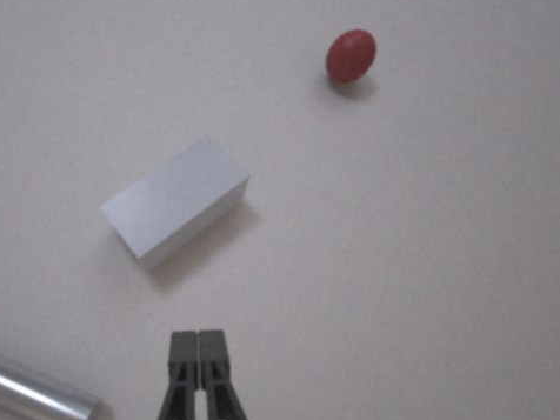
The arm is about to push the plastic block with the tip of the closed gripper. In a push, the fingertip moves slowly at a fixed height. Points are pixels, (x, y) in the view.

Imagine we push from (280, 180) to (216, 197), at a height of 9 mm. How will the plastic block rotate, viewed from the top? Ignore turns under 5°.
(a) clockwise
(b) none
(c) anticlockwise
b
